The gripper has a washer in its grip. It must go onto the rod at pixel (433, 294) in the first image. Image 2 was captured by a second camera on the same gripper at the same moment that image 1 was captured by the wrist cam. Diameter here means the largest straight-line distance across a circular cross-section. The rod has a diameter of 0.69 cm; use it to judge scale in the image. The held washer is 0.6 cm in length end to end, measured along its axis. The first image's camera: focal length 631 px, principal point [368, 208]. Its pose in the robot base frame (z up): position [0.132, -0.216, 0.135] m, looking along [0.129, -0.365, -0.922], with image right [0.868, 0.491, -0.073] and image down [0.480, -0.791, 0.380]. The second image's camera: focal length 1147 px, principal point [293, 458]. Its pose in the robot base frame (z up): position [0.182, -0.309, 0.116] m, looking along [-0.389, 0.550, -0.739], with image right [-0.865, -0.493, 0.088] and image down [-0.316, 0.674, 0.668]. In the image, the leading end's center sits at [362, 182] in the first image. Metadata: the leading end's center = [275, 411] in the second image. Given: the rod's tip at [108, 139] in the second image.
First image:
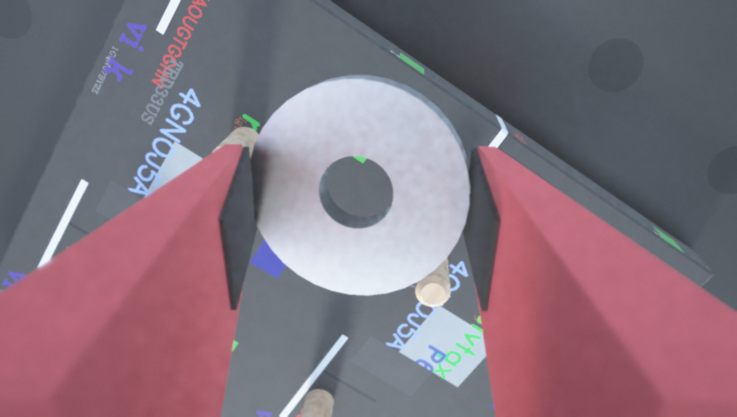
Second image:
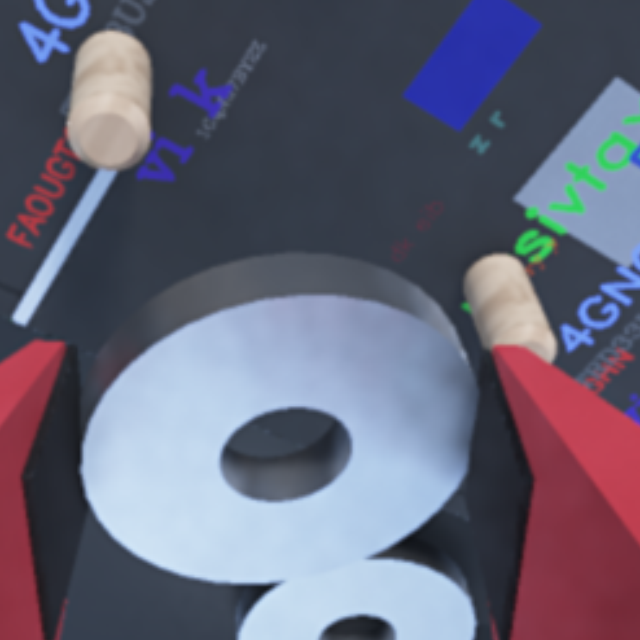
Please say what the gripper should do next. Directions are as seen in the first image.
Swing the washer's rear end 5 deg right and 4 deg away from the camera, pivoting on its leading end. Move the washer 14 mm right and 24 mm away from the camera. Then push it straight on.
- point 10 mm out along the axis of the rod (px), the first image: [434, 322]
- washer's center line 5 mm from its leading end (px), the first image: [356, 191]
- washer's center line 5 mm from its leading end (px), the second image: [284, 448]
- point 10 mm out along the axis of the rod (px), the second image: [104, 199]
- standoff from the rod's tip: 6 mm
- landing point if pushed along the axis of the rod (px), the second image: [270, 369]
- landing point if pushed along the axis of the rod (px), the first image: [365, 170]
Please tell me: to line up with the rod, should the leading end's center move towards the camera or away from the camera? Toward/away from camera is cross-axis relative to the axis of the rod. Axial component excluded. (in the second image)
towards
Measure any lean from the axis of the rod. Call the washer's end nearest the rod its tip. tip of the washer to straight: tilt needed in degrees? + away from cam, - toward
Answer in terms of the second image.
+4°
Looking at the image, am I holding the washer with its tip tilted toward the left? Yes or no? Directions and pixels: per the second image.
Yes
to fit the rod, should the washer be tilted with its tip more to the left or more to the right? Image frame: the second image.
right
